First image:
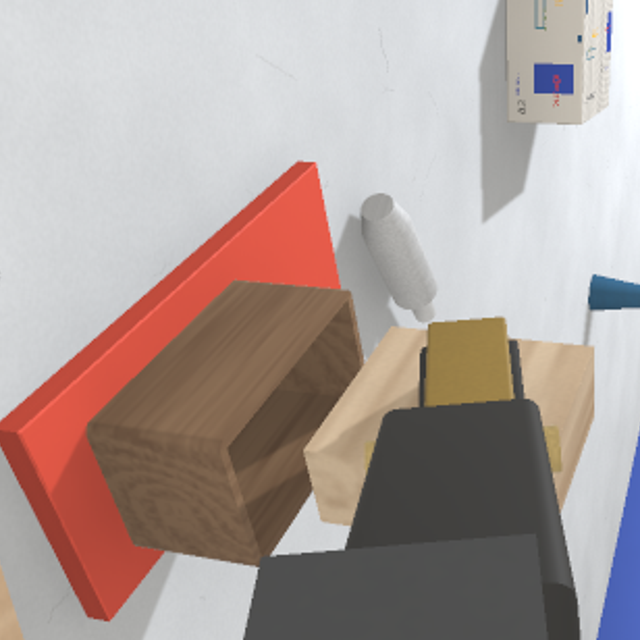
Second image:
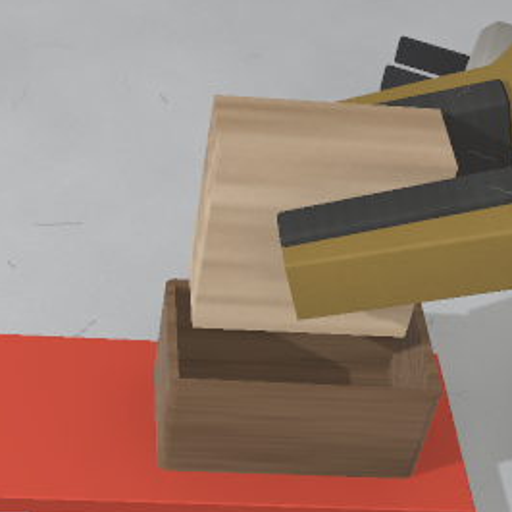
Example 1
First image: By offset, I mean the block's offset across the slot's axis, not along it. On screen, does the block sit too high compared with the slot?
Yes

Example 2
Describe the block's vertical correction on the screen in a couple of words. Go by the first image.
Move it down

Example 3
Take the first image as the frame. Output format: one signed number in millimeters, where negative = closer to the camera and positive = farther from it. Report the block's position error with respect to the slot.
2
